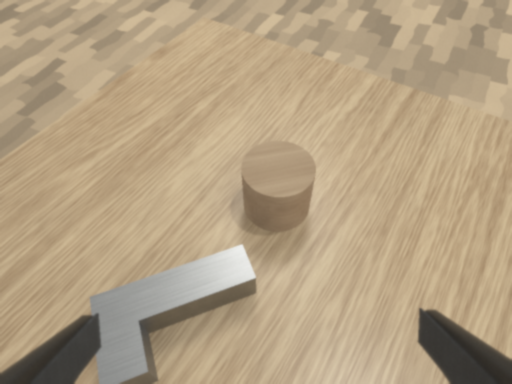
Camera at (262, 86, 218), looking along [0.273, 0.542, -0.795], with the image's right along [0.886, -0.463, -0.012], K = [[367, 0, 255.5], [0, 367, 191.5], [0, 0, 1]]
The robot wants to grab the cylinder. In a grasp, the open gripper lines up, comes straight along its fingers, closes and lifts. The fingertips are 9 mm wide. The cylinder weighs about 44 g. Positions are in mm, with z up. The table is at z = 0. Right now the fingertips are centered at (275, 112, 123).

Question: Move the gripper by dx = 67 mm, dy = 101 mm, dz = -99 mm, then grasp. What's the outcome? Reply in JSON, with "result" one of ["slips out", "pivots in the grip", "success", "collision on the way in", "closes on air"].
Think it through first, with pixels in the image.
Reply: Open fingertips: (217, 190) and (339, 188)
Their height above the table: 24 mm
Way in: clear.
The fingers overlap it by 24 mm from their tips.
Width at the pads: 47 mm
Once gripped, the pads press on it about 5° from head-on.
Weight: about 44 g
Center of mass: (277, 186)
The pads can hold that.
Answer: {"result": "success"}

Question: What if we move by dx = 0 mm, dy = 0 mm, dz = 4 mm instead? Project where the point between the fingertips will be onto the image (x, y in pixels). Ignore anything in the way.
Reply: (258, 321)

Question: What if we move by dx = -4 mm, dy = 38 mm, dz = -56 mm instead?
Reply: (210, 293)

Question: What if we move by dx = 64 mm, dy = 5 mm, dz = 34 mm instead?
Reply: (486, 134)

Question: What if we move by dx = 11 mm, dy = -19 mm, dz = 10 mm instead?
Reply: (347, 368)

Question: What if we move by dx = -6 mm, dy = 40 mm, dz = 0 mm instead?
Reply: (181, 219)

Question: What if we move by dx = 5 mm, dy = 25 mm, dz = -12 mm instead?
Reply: (234, 261)
